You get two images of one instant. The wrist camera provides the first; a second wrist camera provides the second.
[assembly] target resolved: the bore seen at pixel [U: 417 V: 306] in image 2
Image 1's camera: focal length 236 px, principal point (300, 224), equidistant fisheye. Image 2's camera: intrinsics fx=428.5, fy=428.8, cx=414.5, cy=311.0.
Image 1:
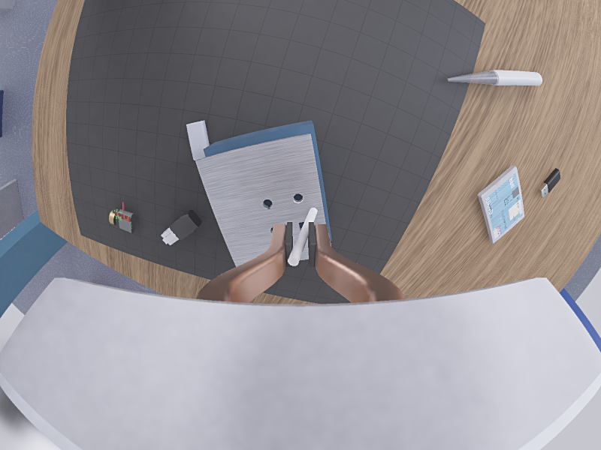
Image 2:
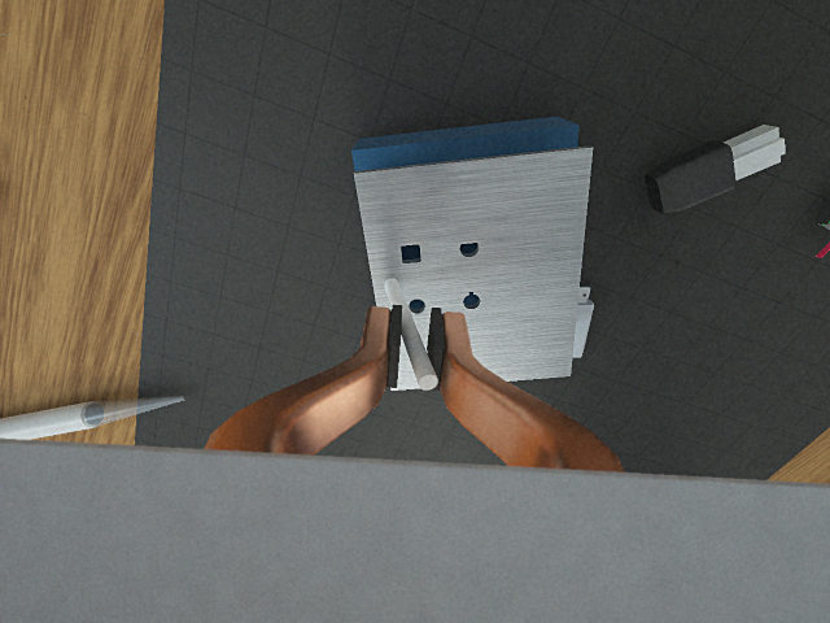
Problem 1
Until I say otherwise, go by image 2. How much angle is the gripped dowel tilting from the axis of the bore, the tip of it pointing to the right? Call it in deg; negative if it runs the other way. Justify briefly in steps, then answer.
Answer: Tip at (391, 284)
30 mm back along its center line: (413, 344)
If it were straight, that would be at (385, 343)
The difference has a component of 28.7 px to the right
At about 4.32 px/mm, that's 28.7 / 4.32 = 6.6 mm
Its rear end leans asin(6.6 / 30) = 13° that way, so its tip points to the left
=> -13

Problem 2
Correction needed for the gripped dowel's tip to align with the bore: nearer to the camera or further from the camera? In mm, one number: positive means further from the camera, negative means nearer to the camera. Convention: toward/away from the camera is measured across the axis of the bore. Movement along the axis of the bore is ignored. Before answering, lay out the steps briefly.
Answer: Image 2: tip at (391, 284), bore at (417, 306)
Image 1: tip at (313, 211), bore at (298, 198)
Let g be the gap along the axis, d the offset away from image 2's camera, and s the offset to the right in image 2
s ≈ -7.9 mm
In image 2 it looks -6.5 mm out along the axis: 0.49 g + 0.87 d + 0.05 s = -6.5
In image 1 it looks 6.6 mm out along the axis: 0.41 g - 0.91 d + 0.05 s = 6.6
Solving: g = 0.7 mm, d = -7.4 mm
=> 7.4

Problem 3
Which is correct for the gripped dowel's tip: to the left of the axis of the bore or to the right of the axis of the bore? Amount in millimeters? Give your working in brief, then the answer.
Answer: Tip at (391, 284), bore at (417, 306)
Gap along the axis ≈ 0.6 mm
Pushed straight in, it lands at (391, 283)
Its miss has a component of 26.7 px to the left
Scale that way ≈ 3.37 px/mm
Offset = 26.7 / 3.37 = 7.9 mm
=> Left, 7.9 mm

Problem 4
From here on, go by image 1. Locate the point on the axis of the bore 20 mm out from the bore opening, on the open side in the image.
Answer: (297, 216)

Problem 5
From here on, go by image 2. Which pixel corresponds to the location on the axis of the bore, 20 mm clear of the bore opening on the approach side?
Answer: (417, 344)

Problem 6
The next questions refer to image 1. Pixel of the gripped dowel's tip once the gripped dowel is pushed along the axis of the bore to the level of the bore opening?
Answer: (313, 210)
